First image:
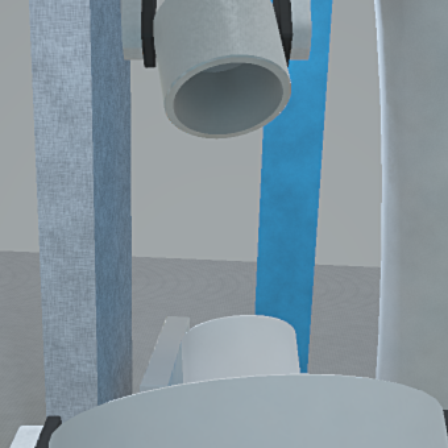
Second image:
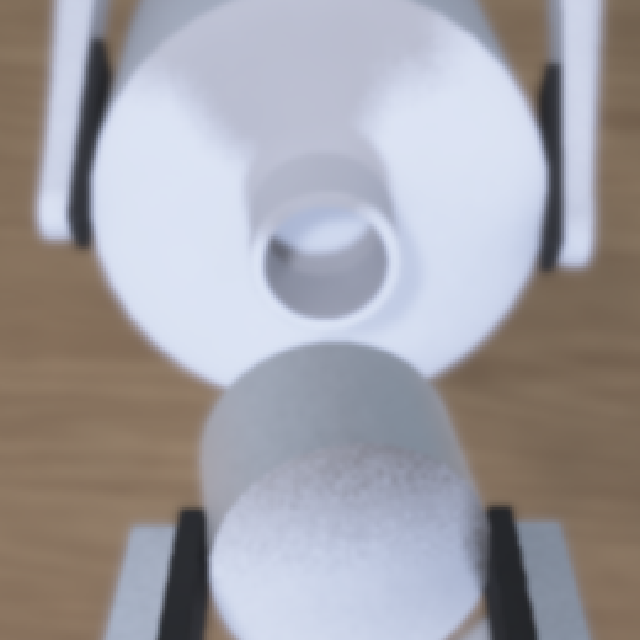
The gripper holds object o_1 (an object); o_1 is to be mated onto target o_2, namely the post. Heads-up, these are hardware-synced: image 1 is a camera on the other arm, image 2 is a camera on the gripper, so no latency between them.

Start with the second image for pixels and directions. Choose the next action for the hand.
Swing the object's rear end 5° left, pivoting on its leading end. Move the object 1.5 mm right and 2.4 mm to the far side. Then push it straight on.
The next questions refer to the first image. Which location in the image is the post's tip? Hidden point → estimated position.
(238, 336)
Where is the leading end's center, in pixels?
(228, 100)
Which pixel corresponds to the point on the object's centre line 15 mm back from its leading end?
(215, 35)
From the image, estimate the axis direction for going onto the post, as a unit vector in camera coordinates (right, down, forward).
[0.08, 0.92, -0.39]
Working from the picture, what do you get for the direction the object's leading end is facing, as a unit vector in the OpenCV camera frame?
[0.16, 0.91, -0.38]
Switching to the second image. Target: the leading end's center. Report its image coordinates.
(326, 450)
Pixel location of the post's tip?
(325, 264)
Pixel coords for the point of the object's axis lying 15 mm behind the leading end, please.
(348, 546)
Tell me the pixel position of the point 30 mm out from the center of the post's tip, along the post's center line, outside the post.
(337, 391)
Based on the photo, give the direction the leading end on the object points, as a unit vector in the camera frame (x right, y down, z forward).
[-0.13, -0.45, 0.88]
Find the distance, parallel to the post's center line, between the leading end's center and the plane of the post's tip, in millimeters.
44.7 mm
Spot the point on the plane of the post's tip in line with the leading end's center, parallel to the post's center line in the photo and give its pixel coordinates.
(311, 247)
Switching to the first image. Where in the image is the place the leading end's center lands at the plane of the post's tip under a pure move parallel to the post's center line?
(249, 330)
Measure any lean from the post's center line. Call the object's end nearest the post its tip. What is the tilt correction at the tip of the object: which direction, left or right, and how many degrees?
Left, 5°
